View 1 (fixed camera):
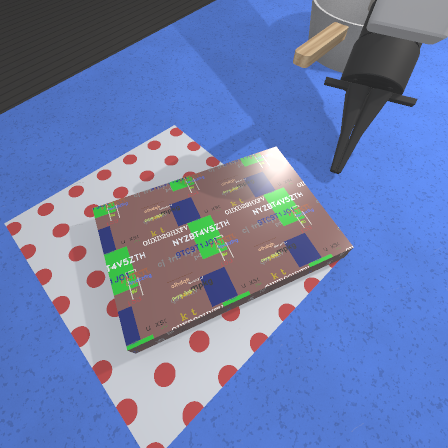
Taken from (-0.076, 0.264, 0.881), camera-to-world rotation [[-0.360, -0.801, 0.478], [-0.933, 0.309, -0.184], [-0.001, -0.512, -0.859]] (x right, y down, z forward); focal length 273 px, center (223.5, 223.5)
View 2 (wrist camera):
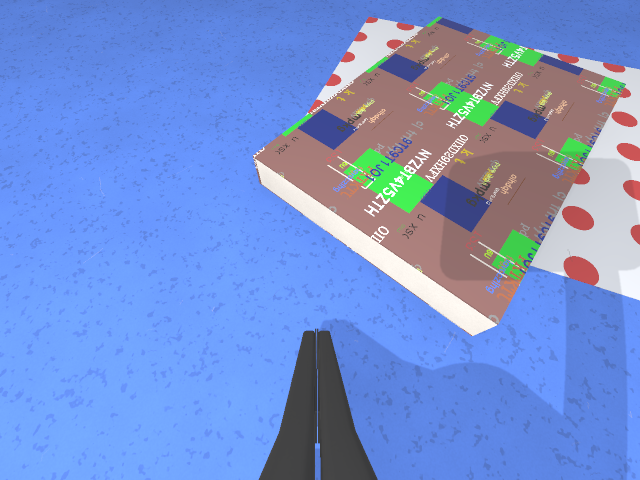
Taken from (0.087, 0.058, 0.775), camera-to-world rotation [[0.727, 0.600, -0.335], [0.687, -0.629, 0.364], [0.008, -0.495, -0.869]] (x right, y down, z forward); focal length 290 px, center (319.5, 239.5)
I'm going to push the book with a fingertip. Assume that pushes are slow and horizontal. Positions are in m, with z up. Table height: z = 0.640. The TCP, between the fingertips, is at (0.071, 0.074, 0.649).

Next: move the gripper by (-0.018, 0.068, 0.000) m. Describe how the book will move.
It slides along with almost no turn.

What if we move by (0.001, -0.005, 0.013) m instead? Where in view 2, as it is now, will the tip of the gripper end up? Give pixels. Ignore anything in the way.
(310, 346)

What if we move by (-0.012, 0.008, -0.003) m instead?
(308, 311)

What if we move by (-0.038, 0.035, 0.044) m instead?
(308, 176)

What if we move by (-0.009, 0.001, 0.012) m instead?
(302, 317)
